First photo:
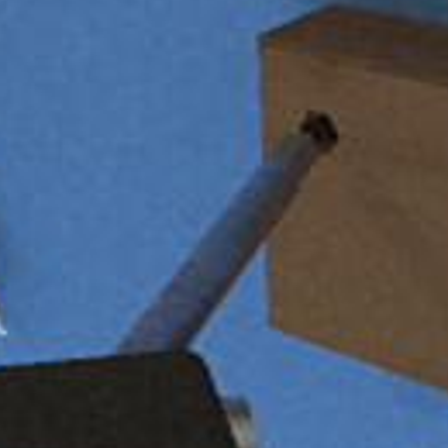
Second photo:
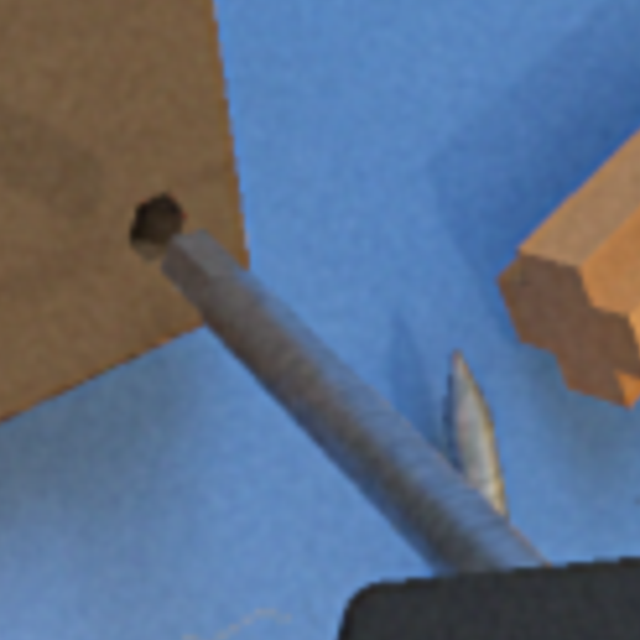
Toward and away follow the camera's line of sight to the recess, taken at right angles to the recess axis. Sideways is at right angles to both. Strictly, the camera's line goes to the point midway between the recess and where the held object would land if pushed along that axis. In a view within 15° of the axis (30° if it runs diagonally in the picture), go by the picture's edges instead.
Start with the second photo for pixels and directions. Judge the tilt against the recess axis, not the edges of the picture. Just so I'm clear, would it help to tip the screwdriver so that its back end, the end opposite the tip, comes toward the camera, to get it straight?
No
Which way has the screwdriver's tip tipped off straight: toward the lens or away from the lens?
Away from the lens, by 17°.
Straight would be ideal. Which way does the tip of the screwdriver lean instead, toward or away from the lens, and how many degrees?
Away from the lens, 17°
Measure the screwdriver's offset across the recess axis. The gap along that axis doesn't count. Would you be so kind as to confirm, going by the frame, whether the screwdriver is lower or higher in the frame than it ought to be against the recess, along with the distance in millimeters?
Lower, 1.5 mm
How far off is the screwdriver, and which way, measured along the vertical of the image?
1.5 mm toward the bottom
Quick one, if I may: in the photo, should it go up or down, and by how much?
Up, 1.5 mm
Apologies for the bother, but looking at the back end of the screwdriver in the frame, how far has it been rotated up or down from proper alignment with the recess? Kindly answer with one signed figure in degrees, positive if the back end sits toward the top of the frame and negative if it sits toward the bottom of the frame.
-12°
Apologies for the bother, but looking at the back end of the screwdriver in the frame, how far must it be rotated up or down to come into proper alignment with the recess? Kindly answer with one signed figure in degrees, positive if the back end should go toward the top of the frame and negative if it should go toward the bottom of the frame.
+12°
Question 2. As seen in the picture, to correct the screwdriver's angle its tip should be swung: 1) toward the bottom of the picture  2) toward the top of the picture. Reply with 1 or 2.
1
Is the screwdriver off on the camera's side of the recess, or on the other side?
the camera's side
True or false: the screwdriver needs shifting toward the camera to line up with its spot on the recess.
False
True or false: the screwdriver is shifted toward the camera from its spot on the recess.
True
